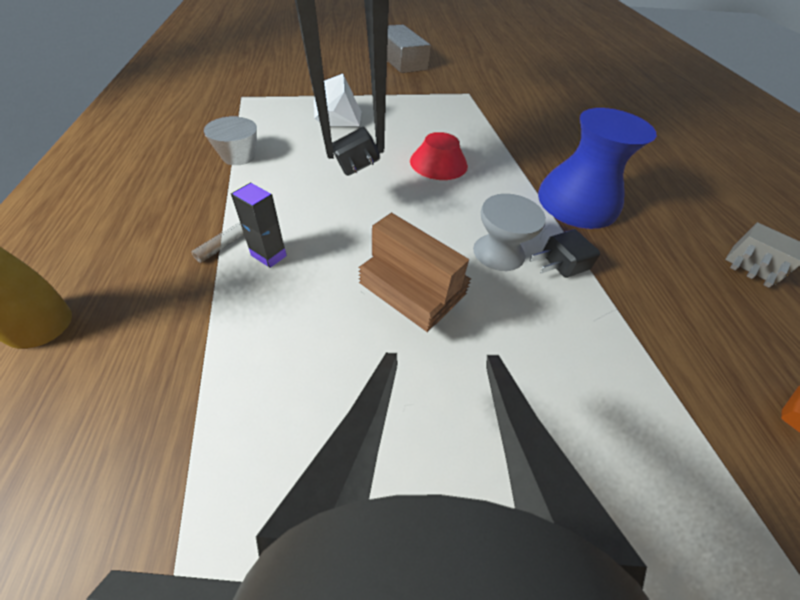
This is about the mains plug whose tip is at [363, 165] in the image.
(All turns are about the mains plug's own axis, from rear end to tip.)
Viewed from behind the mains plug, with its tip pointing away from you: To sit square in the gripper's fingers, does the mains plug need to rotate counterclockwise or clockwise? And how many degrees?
20.9° counterclockwise

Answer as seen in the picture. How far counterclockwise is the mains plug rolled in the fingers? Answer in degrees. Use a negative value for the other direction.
20.9
